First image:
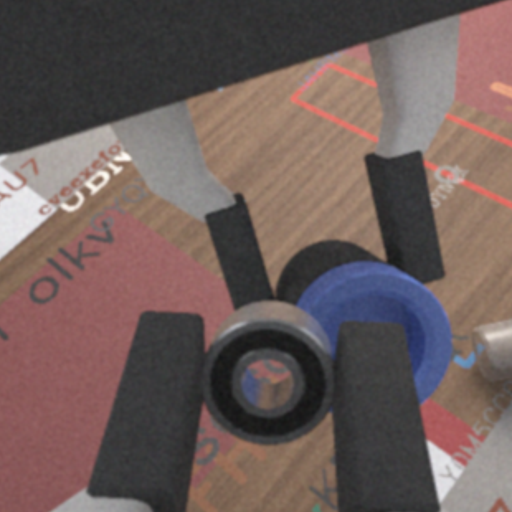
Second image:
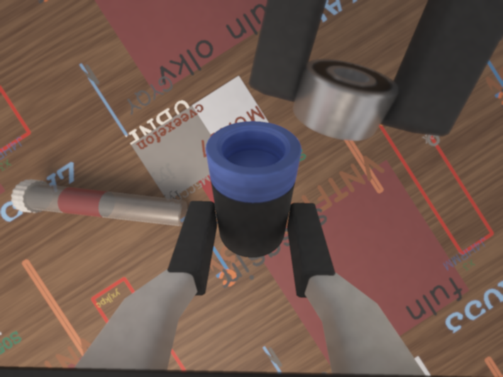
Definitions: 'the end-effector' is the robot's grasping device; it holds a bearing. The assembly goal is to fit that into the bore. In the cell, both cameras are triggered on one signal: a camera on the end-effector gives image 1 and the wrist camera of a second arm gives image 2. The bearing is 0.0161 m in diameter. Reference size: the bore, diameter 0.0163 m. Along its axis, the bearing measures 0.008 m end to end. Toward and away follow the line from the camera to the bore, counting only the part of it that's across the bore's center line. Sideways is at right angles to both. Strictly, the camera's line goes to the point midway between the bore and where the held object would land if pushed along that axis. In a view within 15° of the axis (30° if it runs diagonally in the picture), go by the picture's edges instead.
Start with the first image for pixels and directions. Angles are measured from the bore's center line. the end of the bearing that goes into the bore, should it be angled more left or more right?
left

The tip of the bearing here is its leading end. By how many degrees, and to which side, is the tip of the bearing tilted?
6.9° to the right

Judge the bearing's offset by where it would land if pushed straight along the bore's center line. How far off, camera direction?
10.2 mm too close to the camera.

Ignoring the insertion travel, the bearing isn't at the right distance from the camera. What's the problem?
It's too close to the camera.
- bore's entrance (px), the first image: [375, 349]
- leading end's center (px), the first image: [270, 361]
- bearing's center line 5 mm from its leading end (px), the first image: [268, 375]
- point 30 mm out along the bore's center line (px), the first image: [449, 442]
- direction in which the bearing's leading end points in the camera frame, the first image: [0.05, -0.23, 0.97]
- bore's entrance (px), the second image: [253, 144]
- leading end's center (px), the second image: [333, 116]
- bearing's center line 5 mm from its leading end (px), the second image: [344, 90]
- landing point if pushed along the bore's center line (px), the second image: [320, 163]
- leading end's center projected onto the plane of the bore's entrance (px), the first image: [264, 335]
